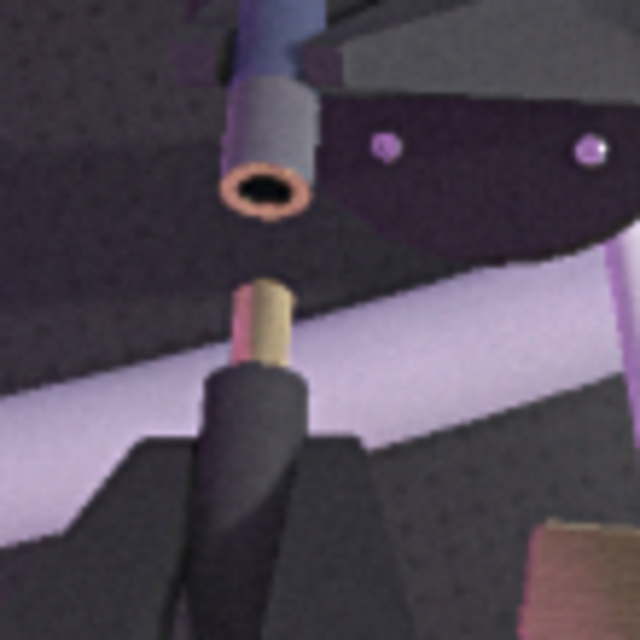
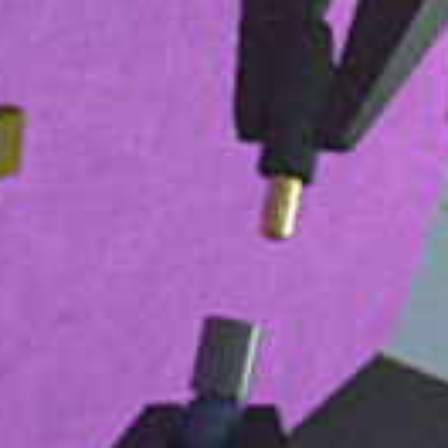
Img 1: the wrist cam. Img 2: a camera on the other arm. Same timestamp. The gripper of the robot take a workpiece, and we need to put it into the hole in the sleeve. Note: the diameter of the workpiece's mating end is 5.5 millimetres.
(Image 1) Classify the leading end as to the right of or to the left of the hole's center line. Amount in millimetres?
Right, 0.9 mm
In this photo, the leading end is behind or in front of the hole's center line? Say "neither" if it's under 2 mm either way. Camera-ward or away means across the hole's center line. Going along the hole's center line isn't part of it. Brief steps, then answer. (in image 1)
Image 1: leading end at (265, 290), hole at (265, 190)
Image 2: leading end at (272, 238), hole at (233, 323)
Let g be the gap along the axis, d the offset away from image 1's camera, and s the offset to the right in image 1
s ≈ 0.9 mm
In image 1 it looks 9.8 mm out along the axis: 0.8 g + 0.6 d = 9.8
In image 2 it looks 15.5 mm out along the axis: 0.99 g + 0.15 d + 0.08 s = 15.5
Solving: g = 16.4 mm, d = -5.6 mm
So: In front
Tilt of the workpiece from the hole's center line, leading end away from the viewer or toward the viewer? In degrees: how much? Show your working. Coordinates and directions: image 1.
Leading end at (265, 290)
30 mm back along its center line: (241, 570)
If it were straight, that would be at (238, 565)
The difference has a component of 5.2 px away from the viewer
At about 4.82 px/mm, that's 5.2 / 4.82 = 1.1 mm
Its back end leans asin(1.1 / 30) = 2° that way, so its leading end points toward the viewer
So: Toward, 2°
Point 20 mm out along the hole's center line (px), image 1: (249, 349)
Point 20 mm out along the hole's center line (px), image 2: (257, 207)
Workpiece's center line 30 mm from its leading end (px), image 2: (305, 73)
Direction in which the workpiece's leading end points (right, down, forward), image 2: [-0.17, 0.97, -0.17]
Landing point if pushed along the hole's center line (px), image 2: (253, 332)
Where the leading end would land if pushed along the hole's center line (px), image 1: (277, 159)
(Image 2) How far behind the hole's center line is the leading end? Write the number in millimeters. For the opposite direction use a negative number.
4.5
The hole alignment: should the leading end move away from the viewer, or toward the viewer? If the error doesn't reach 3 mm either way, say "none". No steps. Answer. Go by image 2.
Toward
